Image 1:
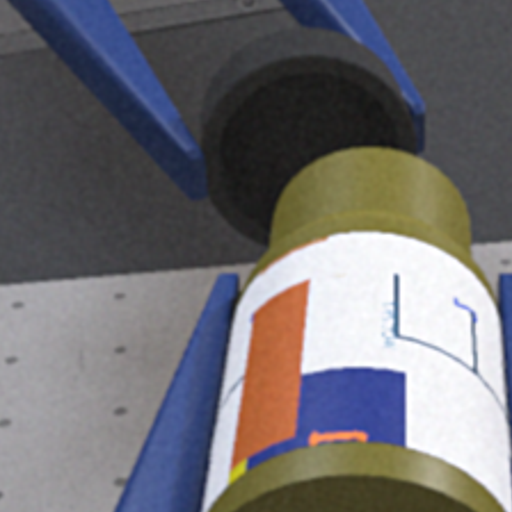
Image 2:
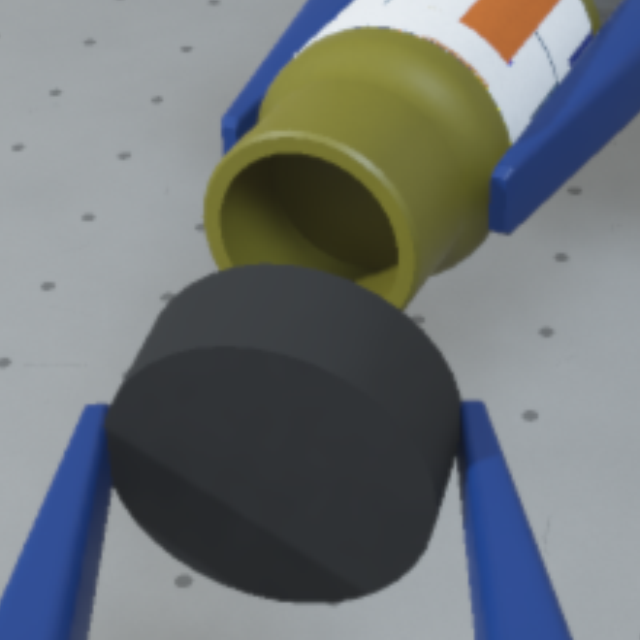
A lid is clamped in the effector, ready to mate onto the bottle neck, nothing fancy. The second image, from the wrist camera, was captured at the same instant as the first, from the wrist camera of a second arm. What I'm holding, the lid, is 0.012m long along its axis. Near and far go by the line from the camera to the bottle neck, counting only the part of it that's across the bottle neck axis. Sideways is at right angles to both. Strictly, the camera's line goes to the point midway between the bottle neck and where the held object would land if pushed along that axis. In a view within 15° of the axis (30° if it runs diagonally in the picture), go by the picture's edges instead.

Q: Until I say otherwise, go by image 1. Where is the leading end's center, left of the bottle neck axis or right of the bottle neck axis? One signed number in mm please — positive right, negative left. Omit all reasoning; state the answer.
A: -9
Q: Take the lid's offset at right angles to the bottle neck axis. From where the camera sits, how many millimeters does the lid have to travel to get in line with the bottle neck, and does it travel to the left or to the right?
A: 9 mm, to the right
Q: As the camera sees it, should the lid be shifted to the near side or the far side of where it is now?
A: the near side
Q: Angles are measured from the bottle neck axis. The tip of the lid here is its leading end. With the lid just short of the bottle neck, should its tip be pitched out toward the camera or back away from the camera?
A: Back away from the camera
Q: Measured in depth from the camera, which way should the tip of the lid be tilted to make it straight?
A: Away from the camera
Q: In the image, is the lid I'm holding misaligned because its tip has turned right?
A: Yes
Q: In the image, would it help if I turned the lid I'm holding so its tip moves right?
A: No
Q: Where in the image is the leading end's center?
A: [309, 157]
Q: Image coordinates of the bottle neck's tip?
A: [371, 229]
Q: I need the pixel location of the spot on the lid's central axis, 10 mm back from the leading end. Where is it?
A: [304, 130]
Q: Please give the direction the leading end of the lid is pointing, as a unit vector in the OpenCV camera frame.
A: [0.13, 0.39, -0.91]
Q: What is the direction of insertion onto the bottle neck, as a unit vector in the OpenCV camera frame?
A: [0.00, 0.51, -0.86]
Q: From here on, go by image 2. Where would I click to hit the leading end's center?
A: [303, 394]
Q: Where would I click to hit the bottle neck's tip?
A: [307, 241]
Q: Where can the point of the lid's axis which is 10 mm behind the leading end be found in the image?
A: [272, 468]
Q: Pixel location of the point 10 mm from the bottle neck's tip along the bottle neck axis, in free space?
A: [266, 287]
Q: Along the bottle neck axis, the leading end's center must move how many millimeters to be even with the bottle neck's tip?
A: 22 mm
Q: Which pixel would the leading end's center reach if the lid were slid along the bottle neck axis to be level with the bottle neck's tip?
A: [390, 281]
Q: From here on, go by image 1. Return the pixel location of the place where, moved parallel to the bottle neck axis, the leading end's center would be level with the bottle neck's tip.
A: [299, 247]
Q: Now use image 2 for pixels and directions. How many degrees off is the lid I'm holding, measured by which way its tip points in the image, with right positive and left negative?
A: -10°
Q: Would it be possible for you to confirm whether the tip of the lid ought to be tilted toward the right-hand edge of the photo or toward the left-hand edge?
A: It ought to be tilted toward the right-hand edge.
